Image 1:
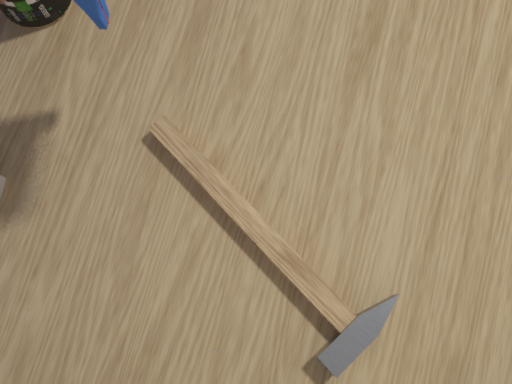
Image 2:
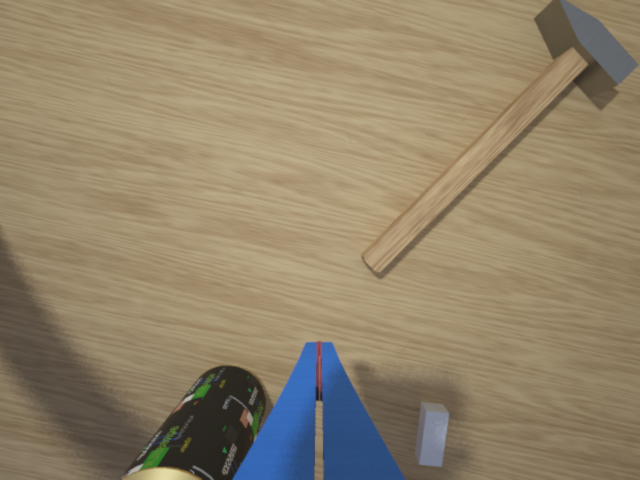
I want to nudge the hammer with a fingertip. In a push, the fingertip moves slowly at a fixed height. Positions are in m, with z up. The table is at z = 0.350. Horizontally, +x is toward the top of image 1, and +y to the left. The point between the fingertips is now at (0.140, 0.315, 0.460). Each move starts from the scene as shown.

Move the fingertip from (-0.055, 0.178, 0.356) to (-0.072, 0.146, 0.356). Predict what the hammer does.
It slides, and turns clockwise by about 10° (seen from above).

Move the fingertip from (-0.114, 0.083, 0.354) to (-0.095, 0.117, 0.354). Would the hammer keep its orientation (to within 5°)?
Yes.

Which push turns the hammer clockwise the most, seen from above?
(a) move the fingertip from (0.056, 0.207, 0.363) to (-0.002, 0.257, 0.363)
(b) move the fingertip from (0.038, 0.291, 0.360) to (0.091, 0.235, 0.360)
(b)
